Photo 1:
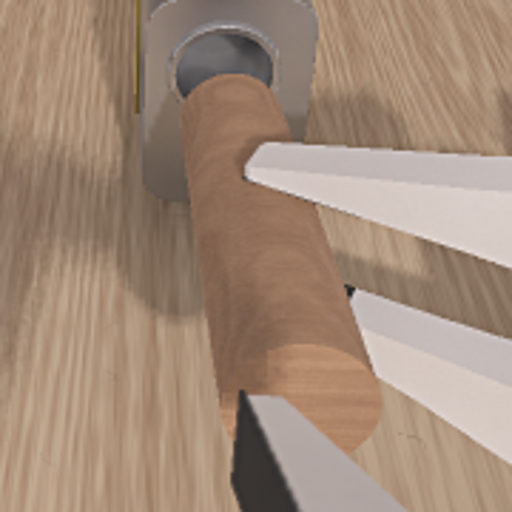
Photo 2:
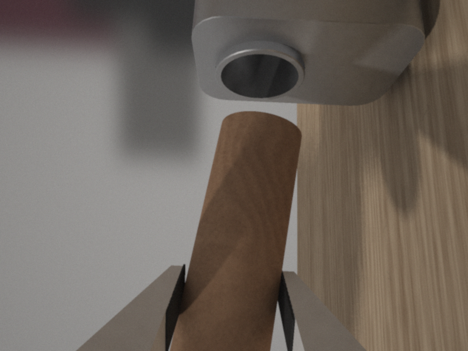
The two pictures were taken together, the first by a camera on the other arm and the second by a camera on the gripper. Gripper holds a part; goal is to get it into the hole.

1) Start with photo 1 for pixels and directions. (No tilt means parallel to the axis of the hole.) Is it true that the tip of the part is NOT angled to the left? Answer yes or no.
no

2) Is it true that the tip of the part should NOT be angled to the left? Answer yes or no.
yes
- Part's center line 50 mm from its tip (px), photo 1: (252, 211)
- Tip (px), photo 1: (230, 119)
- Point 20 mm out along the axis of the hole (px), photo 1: (229, 112)
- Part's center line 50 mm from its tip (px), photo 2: (234, 273)
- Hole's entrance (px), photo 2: (259, 78)
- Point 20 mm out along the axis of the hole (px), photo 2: (257, 126)
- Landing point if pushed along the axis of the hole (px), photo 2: (262, 78)

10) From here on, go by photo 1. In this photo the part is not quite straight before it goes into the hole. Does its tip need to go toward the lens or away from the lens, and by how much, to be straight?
Toward the lens, 8°

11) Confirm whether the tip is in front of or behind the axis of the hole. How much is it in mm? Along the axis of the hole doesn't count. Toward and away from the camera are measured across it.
Behind, 1.2 mm

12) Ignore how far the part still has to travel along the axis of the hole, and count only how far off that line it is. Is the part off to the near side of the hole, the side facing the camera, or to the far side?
far
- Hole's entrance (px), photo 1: (224, 75)
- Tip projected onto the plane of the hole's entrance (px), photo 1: (224, 78)
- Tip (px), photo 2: (261, 131)
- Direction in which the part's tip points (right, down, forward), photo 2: [0.19, -0.93, 0.30]
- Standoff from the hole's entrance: 22.0 mm

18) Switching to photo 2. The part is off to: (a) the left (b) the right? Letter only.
b
